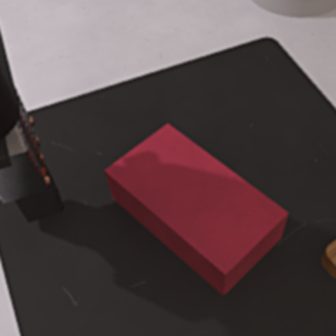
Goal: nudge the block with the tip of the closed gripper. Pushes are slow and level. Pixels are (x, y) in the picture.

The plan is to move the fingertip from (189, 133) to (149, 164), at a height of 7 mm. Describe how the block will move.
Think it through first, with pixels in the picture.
In the picture, it goes mostly left.
The center of mass is at (194, 204). Projected to the push's height, it's at (194, 211).
The push's line passes above the center of mass.
Pushing left, above the center of mass, turns it counterclockwise.
Answer: It slides, and turns counterclockwise by about 25° (seen from above).
